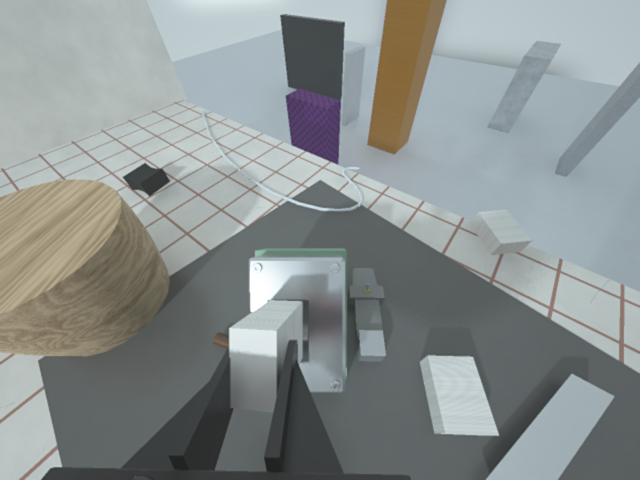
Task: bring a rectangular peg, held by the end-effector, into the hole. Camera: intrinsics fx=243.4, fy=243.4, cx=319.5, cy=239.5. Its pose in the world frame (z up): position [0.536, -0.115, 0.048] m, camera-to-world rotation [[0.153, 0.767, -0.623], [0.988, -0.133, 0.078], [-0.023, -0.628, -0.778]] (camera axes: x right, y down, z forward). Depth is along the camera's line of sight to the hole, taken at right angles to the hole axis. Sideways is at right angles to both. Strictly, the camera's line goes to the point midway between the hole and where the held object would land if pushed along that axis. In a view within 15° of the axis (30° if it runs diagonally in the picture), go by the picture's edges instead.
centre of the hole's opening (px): [288, 331]
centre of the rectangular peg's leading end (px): [285, 328]
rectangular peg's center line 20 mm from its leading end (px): [272, 344]
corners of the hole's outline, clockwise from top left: [267, 300], [307, 300], [308, 362], [268, 361]
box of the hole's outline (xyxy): [267, 300, 308, 362]
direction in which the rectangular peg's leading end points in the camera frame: [0.16, -0.01, 0.99]
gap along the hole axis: 2 mm
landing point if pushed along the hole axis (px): [286, 327]
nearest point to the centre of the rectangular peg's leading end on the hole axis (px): [287, 332]
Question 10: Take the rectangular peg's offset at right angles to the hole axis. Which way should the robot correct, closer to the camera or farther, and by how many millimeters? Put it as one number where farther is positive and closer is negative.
+2 mm
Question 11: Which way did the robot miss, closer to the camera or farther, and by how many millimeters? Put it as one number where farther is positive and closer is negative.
-2 mm
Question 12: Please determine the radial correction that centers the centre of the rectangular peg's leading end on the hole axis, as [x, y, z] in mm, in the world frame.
[1.9, 0.6, -1.5]
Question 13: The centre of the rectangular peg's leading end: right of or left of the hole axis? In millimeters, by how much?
left, 2 mm
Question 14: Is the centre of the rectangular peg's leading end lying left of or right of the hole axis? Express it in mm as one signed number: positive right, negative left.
-2
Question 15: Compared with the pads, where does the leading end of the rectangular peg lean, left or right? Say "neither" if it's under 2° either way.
right
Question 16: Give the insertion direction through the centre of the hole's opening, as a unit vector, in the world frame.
[-0.63, 0.11, -0.77]
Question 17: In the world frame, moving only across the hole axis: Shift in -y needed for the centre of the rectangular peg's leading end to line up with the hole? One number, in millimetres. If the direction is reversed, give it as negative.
-1
